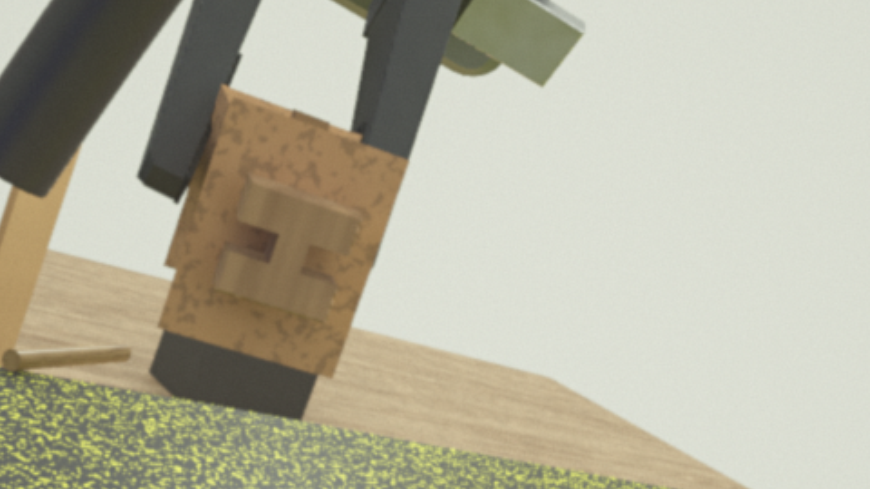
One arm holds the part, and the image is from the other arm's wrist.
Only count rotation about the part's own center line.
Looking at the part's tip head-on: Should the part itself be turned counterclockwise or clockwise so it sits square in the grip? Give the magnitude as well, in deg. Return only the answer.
clockwise, 9°
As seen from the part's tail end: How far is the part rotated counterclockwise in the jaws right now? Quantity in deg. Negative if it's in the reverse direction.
-9
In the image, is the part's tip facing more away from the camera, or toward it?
toward
